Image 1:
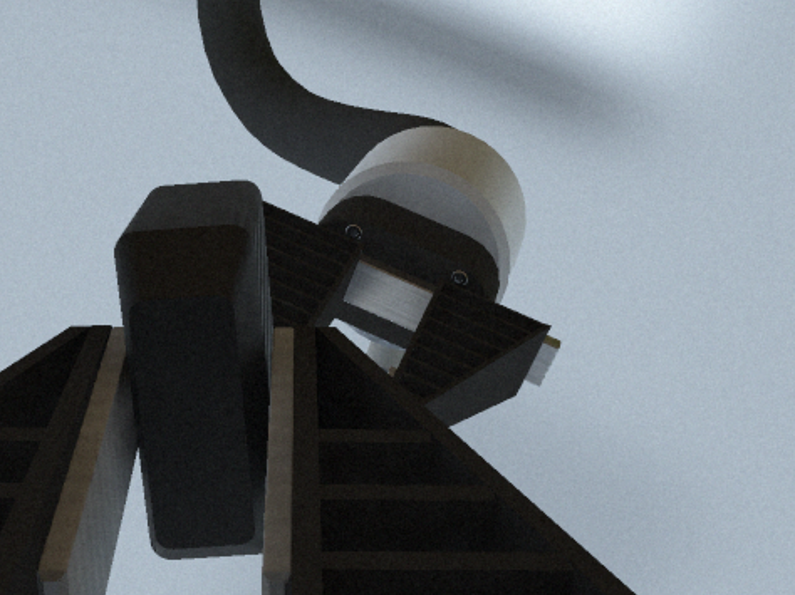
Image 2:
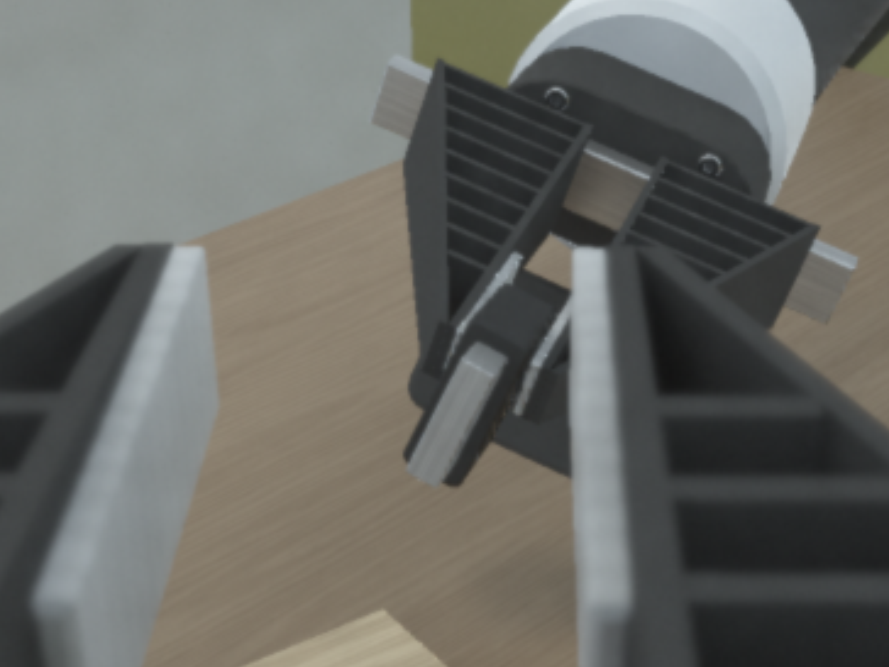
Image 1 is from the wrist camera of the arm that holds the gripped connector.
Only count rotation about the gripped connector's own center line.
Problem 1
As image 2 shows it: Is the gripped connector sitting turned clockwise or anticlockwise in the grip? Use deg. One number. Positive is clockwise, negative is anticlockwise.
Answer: 4

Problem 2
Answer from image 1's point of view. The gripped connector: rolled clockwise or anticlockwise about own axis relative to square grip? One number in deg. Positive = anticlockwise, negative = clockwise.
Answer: 4

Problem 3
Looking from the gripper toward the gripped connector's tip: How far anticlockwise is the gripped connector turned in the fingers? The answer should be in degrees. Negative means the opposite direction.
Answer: 4
